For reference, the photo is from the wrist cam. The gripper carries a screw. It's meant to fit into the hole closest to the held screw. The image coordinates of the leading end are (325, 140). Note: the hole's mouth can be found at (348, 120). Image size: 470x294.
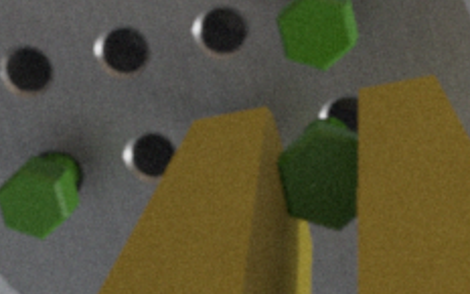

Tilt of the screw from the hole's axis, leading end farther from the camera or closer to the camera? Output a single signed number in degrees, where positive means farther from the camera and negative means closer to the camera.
+11.5

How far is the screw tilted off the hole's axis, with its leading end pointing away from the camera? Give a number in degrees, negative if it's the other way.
+11.5

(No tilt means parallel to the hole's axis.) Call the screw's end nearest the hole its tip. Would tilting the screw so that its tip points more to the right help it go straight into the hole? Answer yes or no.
yes

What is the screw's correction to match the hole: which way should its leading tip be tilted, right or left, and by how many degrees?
Right, 2.9 degrees

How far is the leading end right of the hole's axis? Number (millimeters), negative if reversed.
-1.9

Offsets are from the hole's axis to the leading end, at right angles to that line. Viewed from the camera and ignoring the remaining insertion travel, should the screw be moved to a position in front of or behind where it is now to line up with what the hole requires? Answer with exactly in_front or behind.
behind

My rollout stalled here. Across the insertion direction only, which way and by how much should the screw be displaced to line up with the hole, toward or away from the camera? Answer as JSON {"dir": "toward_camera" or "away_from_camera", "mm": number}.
{"dir": "away_from_camera", "mm": 3.7}
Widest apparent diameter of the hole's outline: 47 px
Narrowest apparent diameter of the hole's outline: 44 px
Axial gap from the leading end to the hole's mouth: 19.1 mm
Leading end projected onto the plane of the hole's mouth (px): (339, 87)
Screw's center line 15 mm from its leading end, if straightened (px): (311, 196)
